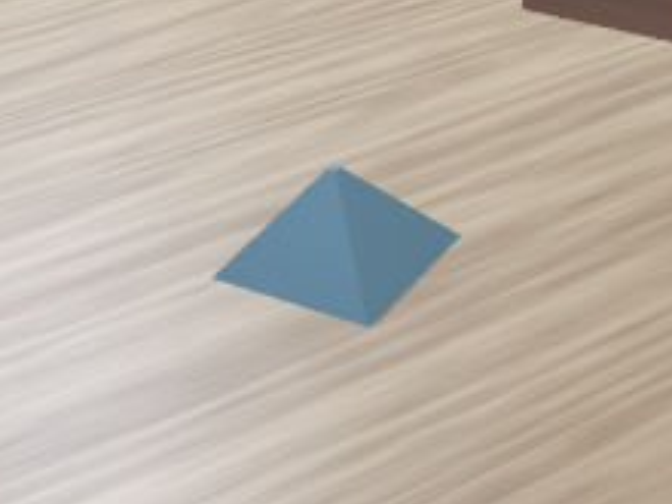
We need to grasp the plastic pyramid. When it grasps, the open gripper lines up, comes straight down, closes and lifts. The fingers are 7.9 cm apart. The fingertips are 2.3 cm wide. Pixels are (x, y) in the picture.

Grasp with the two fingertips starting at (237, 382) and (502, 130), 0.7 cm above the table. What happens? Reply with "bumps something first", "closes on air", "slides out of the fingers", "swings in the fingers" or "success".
slides out of the fingers
